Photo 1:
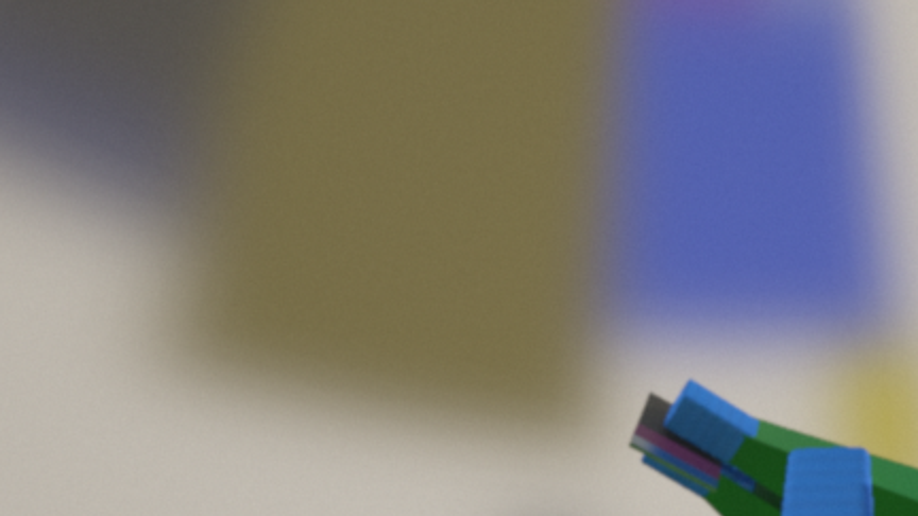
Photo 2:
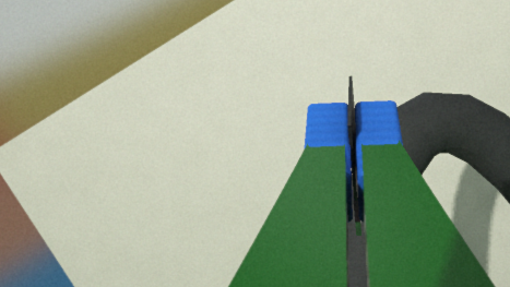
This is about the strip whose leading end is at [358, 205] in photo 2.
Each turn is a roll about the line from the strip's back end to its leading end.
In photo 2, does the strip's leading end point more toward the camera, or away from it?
Away
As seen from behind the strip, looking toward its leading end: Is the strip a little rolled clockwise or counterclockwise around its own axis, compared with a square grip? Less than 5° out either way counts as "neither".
neither
